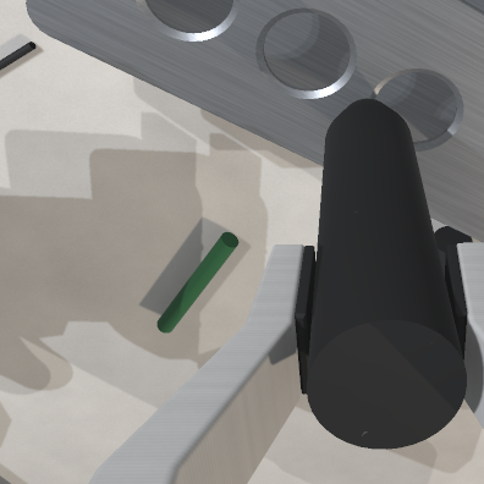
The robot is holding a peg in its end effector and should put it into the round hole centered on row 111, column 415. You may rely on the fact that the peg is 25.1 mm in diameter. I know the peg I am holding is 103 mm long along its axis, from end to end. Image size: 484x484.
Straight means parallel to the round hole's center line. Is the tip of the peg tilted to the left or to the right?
The tip is tilted to the left.
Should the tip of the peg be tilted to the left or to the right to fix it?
The tip should be tilted to the right.
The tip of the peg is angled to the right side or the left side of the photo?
It is angled to the left side.
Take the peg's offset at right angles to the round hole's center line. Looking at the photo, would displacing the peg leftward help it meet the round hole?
No
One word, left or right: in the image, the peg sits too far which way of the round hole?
left
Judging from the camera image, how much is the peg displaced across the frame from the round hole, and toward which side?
15.2 mm toward the left
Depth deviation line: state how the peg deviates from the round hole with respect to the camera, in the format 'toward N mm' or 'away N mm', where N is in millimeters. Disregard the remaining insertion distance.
away 2.1 mm
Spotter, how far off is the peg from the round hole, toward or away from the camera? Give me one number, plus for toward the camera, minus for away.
-2.1 mm
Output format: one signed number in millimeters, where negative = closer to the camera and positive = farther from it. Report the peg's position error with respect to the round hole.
2.1
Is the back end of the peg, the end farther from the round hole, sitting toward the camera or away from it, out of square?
Toward the camera
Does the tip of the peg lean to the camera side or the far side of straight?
It leans to the far side, by 8°.
